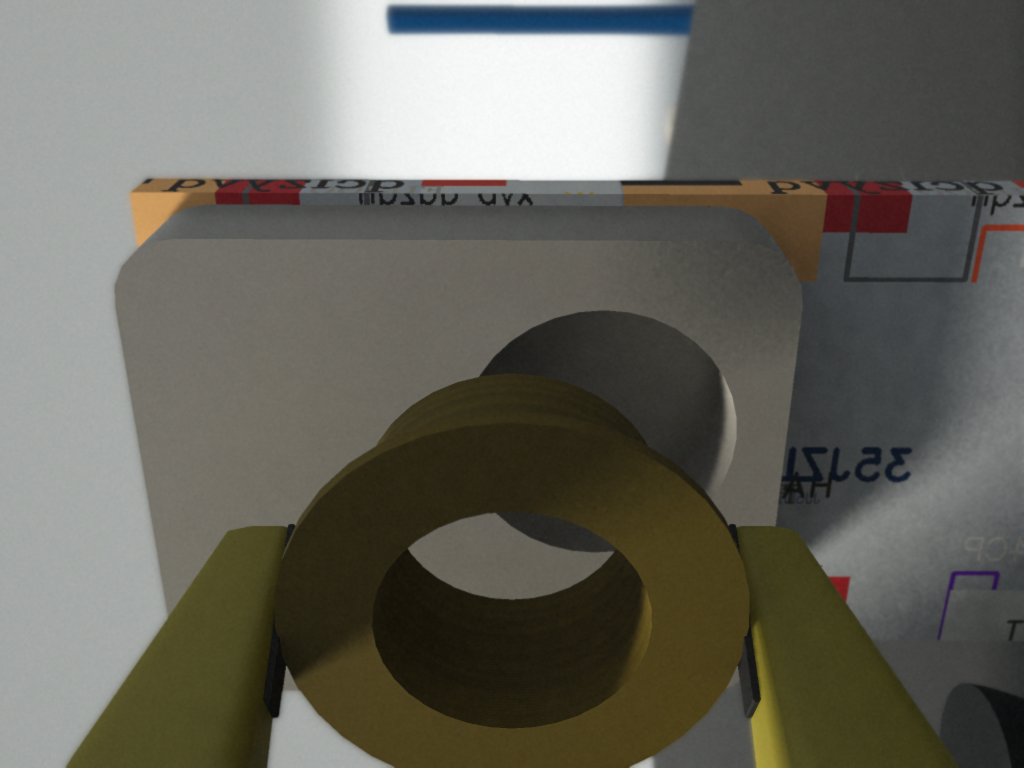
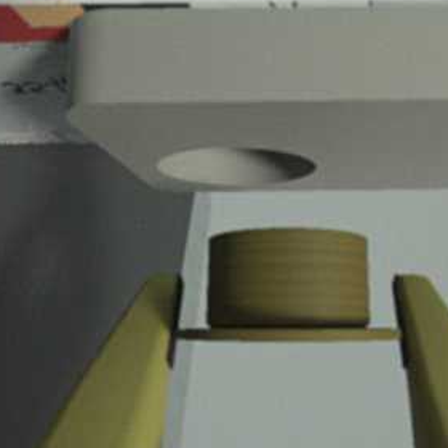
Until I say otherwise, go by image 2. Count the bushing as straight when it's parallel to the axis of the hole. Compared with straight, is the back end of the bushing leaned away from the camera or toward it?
Toward the camera
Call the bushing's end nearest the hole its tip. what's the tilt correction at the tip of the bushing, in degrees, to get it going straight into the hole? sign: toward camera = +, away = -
+3°
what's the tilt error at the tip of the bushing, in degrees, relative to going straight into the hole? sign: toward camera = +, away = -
-3°
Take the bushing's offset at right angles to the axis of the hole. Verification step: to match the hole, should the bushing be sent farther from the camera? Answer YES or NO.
YES
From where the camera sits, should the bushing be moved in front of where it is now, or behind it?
behind
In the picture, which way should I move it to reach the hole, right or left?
left
